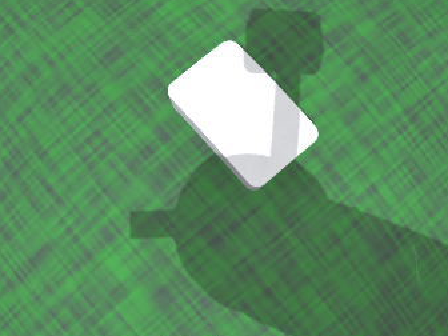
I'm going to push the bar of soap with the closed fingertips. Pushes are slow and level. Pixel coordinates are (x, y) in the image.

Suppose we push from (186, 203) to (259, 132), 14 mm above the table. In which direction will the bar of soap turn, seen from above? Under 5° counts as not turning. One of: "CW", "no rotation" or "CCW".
CCW
